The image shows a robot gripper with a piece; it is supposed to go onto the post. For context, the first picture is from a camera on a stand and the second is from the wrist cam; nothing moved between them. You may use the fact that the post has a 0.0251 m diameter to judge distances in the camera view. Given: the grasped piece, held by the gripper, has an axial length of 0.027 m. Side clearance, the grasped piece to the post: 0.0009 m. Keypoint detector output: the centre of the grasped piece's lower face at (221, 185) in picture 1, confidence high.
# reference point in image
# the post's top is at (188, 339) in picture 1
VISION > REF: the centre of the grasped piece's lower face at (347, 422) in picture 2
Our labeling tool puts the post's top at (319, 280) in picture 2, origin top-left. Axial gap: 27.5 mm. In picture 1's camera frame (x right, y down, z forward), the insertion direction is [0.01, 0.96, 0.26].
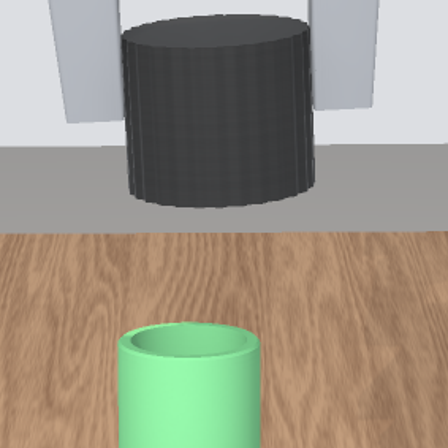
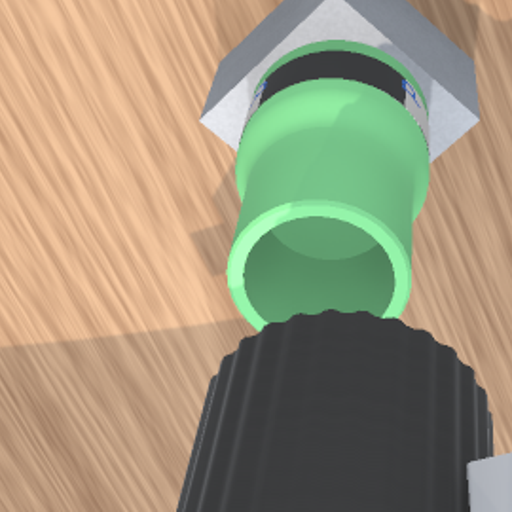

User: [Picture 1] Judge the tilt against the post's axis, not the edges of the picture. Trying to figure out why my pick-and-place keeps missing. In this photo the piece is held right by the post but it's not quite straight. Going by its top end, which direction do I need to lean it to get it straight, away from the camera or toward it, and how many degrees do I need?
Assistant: Away from the camera, 1.6°
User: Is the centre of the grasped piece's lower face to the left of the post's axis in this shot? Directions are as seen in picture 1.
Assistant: No
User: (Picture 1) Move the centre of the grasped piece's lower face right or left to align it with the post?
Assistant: Left
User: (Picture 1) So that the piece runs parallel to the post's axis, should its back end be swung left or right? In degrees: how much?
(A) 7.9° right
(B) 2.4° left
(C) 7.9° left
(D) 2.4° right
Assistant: D
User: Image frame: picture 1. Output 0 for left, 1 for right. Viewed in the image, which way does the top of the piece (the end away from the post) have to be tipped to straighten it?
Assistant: 1
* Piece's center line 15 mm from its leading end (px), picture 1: (218, 100)
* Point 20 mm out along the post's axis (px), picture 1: (188, 228)
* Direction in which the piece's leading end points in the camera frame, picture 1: [0.06, 0.96, 0.29]
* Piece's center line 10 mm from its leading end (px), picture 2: (339, 497)
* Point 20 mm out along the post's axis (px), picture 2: (305, 387)
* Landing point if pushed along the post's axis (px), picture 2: (359, 268)
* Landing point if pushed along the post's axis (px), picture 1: (222, 339)
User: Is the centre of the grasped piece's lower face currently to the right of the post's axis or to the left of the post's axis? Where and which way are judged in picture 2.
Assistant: Right
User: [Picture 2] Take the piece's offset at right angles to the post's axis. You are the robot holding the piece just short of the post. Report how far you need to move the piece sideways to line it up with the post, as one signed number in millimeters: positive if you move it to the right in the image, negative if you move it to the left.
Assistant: -5 mm
